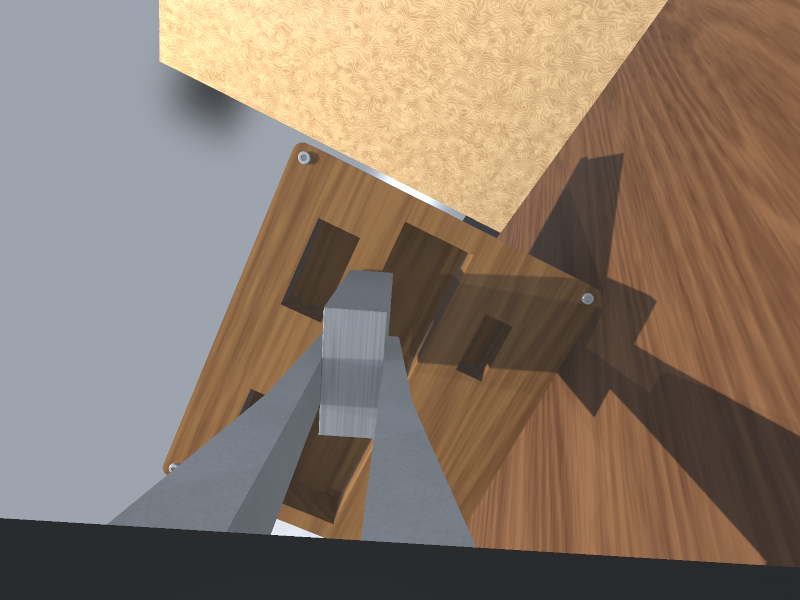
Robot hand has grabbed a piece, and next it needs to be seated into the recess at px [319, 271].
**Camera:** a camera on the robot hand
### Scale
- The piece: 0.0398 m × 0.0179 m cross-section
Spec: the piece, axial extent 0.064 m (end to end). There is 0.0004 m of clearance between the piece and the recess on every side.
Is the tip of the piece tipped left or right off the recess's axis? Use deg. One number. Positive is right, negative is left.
0

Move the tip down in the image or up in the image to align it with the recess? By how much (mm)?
19.3 mm up

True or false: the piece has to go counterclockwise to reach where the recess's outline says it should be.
False.

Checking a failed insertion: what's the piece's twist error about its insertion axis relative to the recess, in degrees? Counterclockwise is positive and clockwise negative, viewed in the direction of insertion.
21°

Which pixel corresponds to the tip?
(368, 316)

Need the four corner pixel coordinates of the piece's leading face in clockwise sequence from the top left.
(350, 269), (393, 272), (386, 362), (345, 358)

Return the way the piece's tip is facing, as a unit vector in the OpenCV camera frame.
[-0.01, -0.23, 0.97]

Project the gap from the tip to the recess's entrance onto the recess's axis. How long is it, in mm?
Can't tell exactly when looking along the axis: about 0 to 9 mm. A side view would help.

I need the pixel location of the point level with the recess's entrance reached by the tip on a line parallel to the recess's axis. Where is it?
(369, 315)

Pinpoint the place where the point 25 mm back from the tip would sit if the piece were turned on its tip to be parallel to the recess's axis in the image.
(363, 334)
